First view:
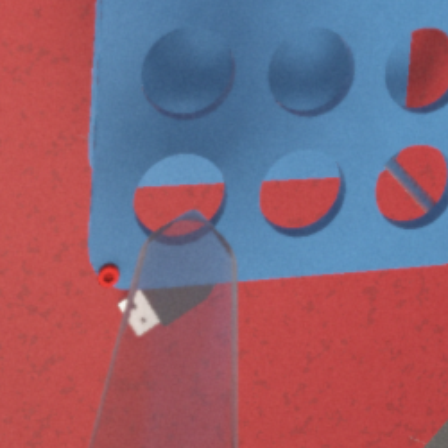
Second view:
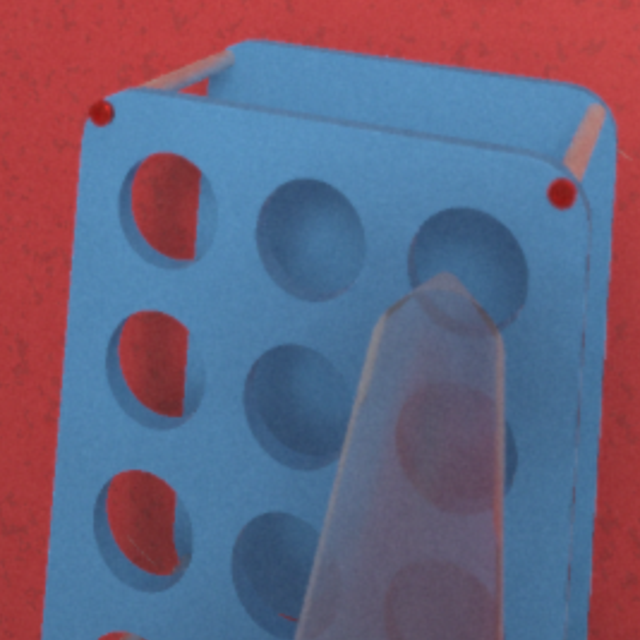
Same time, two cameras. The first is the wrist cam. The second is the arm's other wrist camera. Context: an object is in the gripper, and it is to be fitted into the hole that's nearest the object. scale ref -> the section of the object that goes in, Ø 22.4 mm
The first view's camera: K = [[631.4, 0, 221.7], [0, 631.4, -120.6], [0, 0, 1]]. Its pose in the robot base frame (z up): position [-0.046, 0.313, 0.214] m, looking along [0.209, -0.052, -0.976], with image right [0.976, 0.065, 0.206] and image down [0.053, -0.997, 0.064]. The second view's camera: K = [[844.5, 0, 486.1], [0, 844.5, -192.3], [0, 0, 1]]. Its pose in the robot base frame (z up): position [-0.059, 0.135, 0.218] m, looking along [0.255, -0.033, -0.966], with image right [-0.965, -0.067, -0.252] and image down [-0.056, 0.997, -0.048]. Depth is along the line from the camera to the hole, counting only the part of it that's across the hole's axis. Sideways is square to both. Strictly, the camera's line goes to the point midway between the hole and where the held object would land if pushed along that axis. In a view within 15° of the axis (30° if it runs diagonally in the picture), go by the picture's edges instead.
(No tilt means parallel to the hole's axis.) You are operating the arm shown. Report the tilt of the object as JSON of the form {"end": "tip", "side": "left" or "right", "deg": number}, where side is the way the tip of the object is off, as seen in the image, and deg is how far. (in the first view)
{"end": "tip", "side": "right", "deg": 12}

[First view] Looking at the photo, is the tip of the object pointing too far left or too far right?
It's pointing too far right.

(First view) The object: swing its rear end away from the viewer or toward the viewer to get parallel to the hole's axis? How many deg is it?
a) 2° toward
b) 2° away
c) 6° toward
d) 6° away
d

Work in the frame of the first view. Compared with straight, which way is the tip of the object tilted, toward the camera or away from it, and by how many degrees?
Away from the camera, 6°

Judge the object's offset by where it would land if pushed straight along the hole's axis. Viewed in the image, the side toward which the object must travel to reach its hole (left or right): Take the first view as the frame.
Left

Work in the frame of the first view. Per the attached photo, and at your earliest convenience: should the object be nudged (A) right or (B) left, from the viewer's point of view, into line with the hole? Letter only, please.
B
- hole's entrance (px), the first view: (181, 200)
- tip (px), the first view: (193, 220)
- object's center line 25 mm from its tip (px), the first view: (184, 285)
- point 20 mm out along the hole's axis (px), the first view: (193, 248)
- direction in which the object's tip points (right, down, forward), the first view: [0.02, -0.01, 1.00]
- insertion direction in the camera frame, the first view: [-0.21, -0.06, 0.98]
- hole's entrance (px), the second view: (466, 272)
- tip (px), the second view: (445, 286)
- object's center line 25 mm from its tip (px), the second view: (433, 377)
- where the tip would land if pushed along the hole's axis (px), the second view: (457, 266)
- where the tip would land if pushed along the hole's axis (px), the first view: (188, 202)
